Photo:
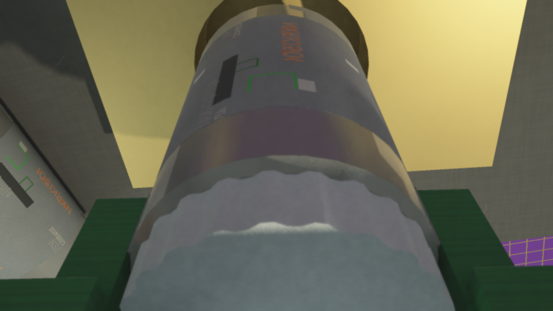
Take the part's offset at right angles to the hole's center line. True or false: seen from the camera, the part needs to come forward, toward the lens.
True
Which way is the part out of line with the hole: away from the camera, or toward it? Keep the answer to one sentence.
It is out of line away from the camera.
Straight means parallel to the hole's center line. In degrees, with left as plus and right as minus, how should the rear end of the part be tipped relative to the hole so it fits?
+2°
